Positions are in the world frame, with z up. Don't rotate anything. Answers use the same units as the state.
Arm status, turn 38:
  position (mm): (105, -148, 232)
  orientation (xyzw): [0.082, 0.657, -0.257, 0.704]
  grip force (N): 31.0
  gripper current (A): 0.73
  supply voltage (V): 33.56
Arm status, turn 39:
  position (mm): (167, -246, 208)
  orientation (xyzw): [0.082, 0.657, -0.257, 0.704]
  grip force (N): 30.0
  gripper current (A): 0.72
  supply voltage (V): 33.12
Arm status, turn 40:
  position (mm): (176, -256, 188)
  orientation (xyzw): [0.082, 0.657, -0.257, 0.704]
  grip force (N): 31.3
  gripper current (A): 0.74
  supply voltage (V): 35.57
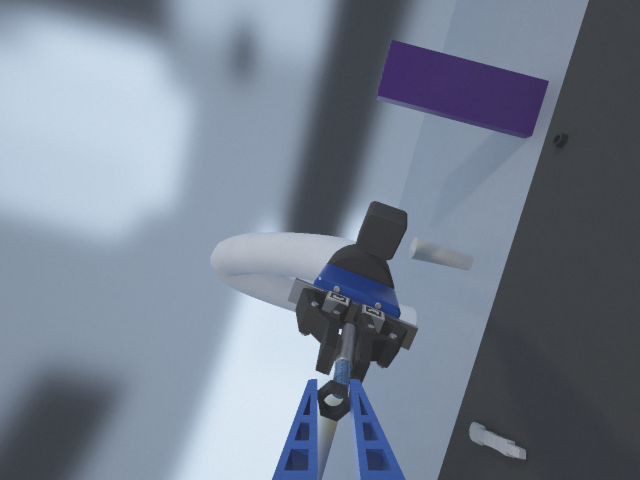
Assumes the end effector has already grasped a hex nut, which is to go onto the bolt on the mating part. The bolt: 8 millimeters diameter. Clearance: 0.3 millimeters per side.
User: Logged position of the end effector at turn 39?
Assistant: (167, -246, 208)
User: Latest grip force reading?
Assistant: 31.3 N
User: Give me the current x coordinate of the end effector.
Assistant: 176 mm
